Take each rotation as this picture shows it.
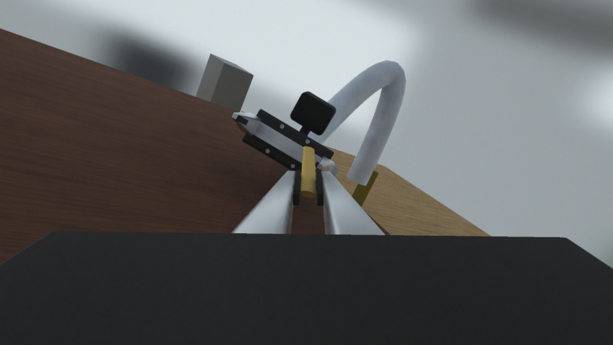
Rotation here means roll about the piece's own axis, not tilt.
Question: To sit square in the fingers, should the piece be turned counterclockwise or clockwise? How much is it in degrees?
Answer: counterclockwise, 15°
